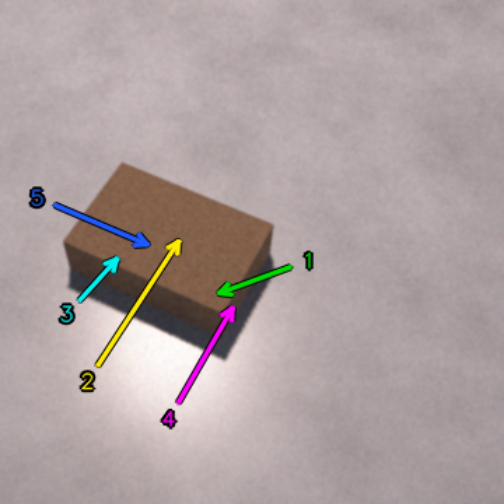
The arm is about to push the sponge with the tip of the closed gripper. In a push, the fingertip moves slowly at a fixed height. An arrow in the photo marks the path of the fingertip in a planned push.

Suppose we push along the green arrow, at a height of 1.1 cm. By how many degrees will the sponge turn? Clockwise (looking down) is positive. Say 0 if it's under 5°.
21
